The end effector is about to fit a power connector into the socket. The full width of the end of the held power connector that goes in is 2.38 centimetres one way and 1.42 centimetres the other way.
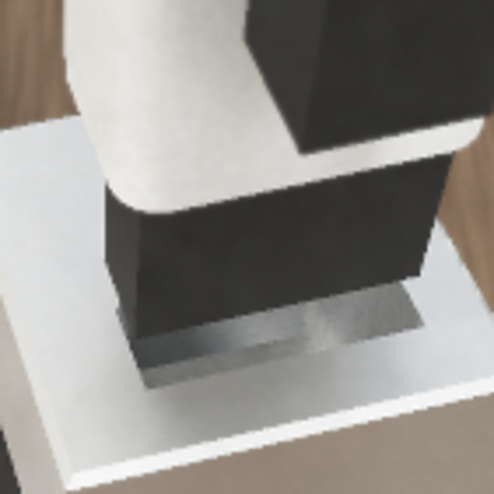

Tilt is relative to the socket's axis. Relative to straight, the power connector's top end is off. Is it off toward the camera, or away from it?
toward
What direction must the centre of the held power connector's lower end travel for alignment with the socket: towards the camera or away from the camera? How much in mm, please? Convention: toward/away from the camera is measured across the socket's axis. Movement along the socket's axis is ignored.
towards, 0.5 mm
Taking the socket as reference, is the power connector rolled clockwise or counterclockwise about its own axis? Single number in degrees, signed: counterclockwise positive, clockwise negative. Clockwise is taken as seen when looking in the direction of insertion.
0
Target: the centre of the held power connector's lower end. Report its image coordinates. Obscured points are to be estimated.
(248, 244)
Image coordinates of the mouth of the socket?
(258, 294)
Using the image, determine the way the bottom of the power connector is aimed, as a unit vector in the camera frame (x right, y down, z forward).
[0.03, 0.55, 0.83]
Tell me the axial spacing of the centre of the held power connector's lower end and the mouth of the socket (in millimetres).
5.4 mm
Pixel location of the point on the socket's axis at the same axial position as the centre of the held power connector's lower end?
(263, 250)
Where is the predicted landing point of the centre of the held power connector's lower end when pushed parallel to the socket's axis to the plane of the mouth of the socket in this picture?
(243, 288)
